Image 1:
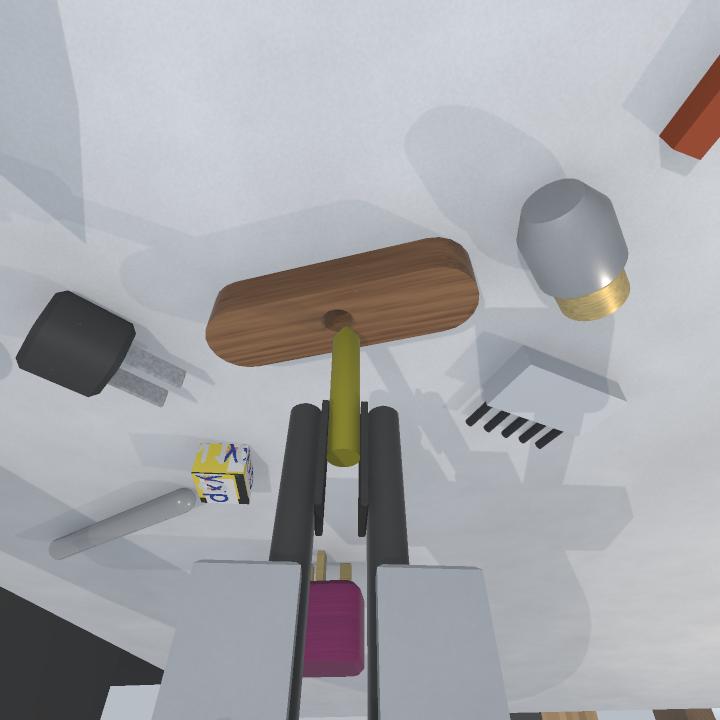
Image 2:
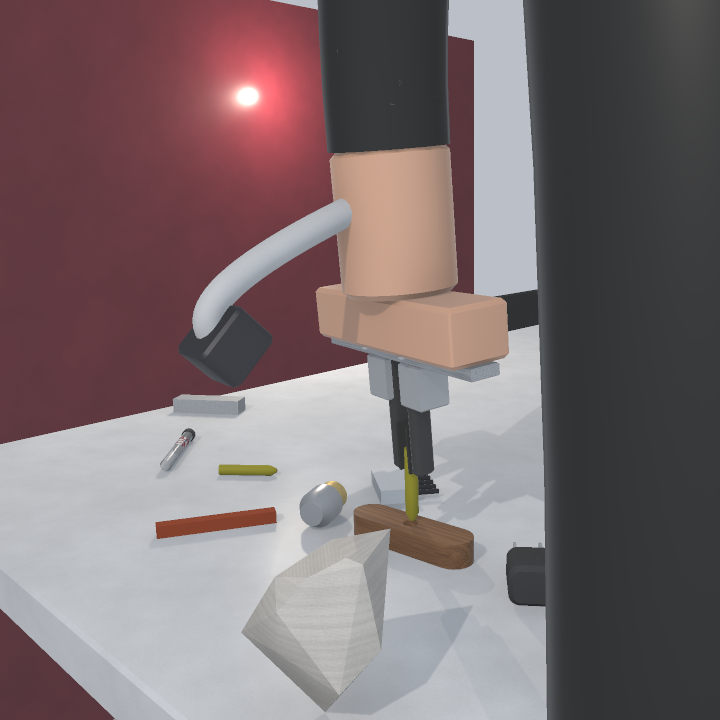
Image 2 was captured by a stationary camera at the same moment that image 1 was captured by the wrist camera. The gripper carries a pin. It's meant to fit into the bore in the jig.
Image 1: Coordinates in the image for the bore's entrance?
[337, 322]

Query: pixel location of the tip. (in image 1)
[346, 330]

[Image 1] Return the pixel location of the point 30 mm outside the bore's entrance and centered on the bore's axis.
[332, 410]

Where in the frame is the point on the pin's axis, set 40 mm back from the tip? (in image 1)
[343, 456]

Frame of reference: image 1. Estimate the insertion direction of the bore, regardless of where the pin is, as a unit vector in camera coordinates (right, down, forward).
[0.01, -0.72, 0.70]

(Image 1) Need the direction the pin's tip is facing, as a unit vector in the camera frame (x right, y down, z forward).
[0.00, -0.72, 0.70]

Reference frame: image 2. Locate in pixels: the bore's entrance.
[410, 522]

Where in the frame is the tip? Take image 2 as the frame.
[412, 519]

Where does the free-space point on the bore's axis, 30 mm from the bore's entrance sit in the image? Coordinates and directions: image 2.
[409, 469]

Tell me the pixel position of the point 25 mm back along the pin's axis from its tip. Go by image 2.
[411, 475]

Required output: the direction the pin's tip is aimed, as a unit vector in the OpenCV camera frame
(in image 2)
[0.03, 0.98, 0.19]

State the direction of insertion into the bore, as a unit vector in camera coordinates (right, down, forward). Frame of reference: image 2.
[0.03, 0.98, 0.20]

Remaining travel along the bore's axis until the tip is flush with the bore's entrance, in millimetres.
0.2 mm

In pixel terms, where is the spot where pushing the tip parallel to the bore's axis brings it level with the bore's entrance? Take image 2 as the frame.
[412, 520]

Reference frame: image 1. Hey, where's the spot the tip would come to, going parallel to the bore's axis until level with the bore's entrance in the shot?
[346, 329]

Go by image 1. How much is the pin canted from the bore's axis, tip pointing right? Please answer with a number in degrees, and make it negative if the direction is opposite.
-0.4

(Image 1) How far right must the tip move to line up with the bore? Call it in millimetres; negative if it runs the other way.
-2.5

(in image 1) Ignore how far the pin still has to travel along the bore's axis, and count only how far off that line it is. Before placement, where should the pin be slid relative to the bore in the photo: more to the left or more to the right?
It should be slid more to the left.

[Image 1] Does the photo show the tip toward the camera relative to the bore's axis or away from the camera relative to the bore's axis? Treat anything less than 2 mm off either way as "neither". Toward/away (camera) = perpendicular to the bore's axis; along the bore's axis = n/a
Away

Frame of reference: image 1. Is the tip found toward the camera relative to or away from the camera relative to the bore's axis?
Away
